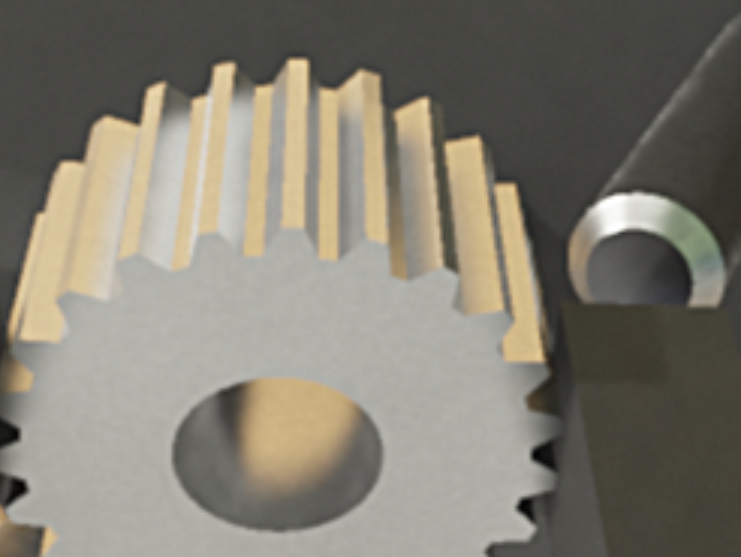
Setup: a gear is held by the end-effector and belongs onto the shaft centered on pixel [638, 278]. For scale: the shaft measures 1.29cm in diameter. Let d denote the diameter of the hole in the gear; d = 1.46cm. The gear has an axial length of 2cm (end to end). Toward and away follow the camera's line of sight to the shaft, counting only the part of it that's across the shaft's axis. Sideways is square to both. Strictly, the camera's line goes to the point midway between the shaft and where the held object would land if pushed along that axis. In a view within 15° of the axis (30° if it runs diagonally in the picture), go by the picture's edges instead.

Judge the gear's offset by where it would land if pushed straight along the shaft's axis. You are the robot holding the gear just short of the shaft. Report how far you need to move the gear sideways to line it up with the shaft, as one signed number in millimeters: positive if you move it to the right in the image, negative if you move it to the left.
+21.7 mm
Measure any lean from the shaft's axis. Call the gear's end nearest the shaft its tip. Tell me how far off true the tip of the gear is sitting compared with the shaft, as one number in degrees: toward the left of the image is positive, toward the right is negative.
27°
